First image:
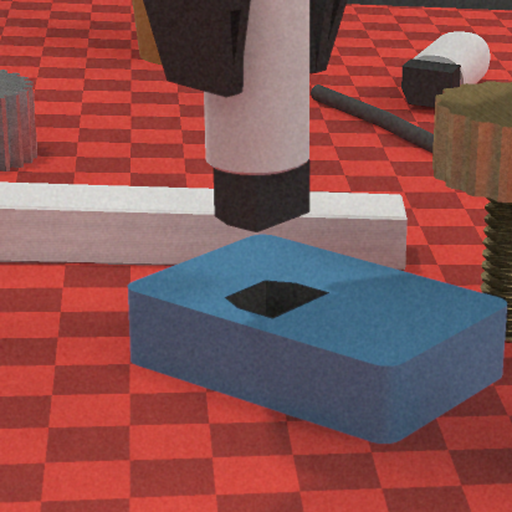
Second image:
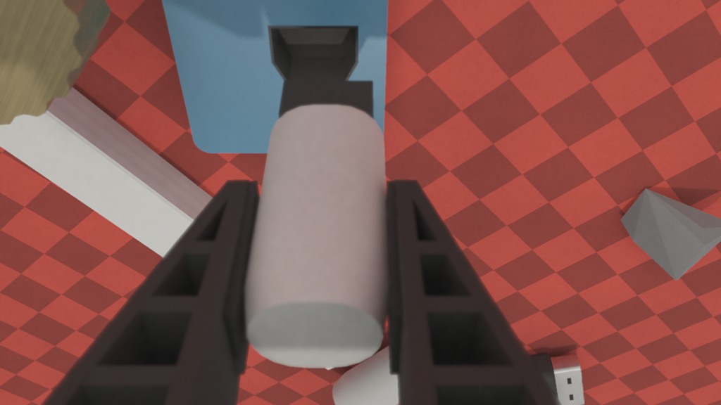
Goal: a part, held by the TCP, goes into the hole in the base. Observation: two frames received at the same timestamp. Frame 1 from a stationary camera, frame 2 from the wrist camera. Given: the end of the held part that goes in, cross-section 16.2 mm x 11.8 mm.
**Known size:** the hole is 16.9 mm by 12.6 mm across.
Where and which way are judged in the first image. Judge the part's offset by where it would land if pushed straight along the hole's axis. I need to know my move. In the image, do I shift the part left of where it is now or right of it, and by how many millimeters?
Right of it, 2.7 mm
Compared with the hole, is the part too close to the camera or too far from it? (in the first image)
Too close
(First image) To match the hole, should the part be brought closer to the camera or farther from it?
Farther
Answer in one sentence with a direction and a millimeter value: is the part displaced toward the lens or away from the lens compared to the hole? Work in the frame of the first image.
It is displaced 2.5 mm toward the lens.
